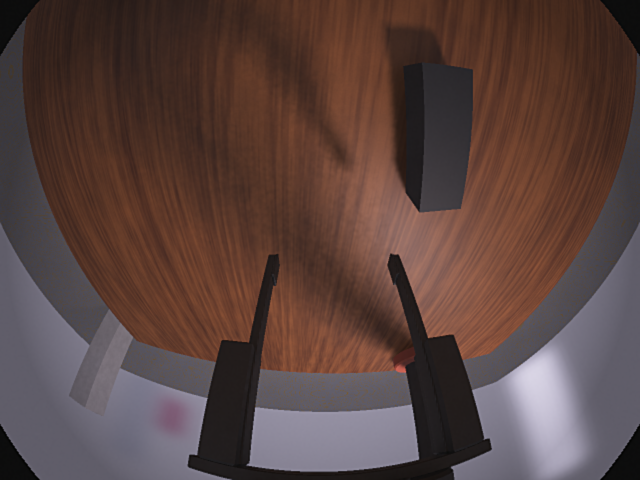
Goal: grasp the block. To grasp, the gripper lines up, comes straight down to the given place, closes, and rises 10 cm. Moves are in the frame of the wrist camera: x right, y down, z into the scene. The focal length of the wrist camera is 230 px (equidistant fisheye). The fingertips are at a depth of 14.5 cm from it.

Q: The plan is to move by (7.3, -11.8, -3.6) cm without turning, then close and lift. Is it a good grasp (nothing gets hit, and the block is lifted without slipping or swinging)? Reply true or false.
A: true

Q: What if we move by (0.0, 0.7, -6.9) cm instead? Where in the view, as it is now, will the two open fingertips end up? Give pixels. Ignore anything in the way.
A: (245, 295) and (439, 292)

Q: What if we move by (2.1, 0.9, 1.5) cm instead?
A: (312, 271) and (408, 269)

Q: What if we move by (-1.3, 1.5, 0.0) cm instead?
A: (260, 282) and (369, 282)

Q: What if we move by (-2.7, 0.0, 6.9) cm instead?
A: (264, 253) and (339, 253)

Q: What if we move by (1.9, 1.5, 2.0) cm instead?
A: (309, 278) and (403, 276)

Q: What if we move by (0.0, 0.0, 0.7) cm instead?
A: (280, 258) and (385, 258)
